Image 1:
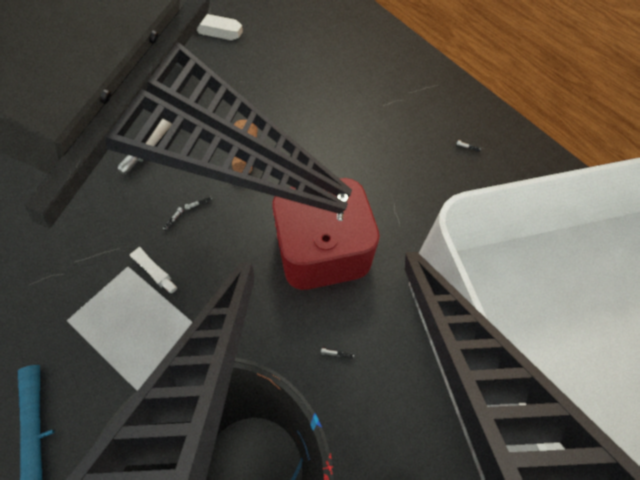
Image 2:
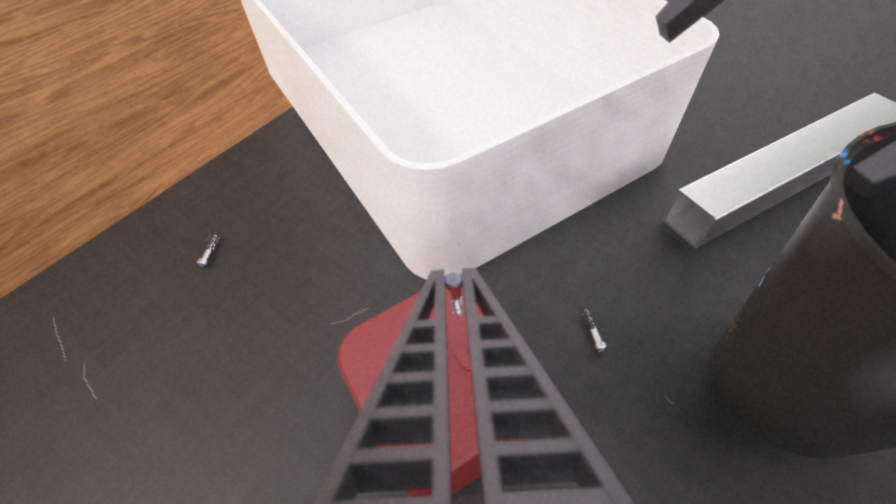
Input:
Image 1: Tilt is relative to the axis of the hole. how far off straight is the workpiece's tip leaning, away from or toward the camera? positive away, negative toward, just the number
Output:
-3°
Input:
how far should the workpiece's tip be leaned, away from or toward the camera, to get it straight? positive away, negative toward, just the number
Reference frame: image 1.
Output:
+3°
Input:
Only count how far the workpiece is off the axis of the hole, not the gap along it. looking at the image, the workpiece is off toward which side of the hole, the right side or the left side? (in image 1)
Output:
the right side
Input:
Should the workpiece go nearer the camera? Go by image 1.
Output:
Yes
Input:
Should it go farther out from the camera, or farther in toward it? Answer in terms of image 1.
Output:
Farther in toward the camera, 3.3 mm.
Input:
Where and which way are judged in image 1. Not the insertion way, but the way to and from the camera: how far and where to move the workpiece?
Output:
3.3 mm closer to the camera
